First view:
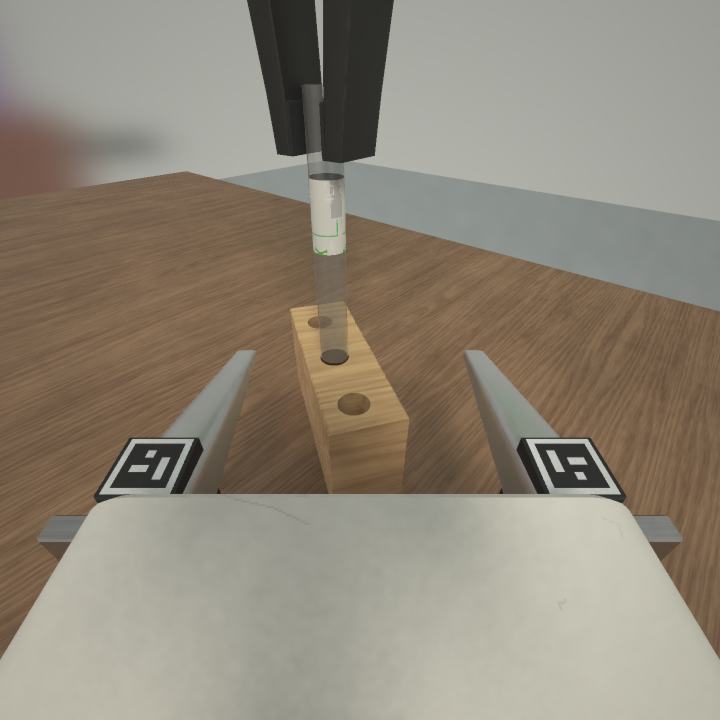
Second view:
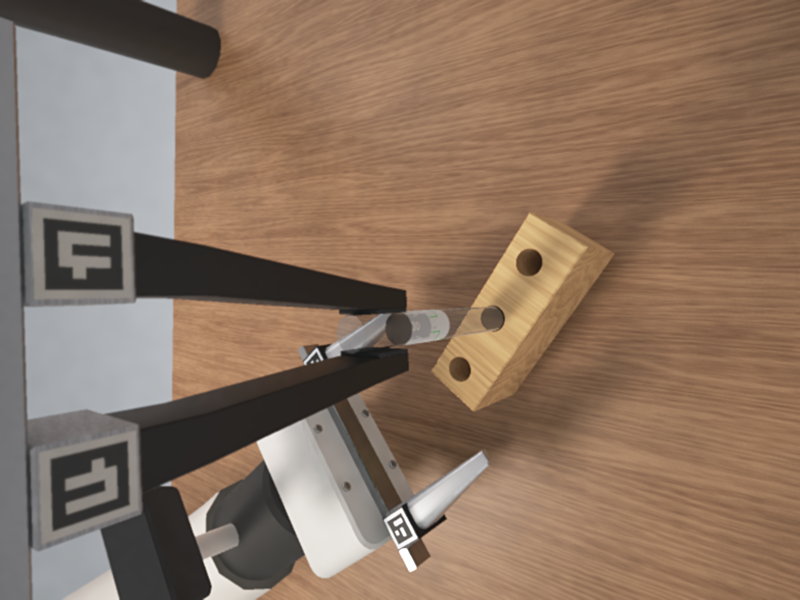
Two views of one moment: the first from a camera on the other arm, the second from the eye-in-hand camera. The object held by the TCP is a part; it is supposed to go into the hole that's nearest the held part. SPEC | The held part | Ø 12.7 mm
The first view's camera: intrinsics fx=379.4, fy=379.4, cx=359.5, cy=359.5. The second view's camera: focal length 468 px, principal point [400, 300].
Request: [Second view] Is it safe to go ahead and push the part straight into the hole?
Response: Yes. It's lined up and straight, so slide it straight in.
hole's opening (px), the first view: [334, 357]
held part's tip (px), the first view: [334, 356]
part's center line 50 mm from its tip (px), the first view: [329, 254]
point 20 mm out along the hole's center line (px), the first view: [332, 320]
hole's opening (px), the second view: [492, 318]
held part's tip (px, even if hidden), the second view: [492, 318]
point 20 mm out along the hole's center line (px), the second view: [473, 320]
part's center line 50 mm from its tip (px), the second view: [439, 324]
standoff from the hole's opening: 0.1 mm
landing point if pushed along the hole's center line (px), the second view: [492, 318]
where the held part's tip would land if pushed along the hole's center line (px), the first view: [334, 357]
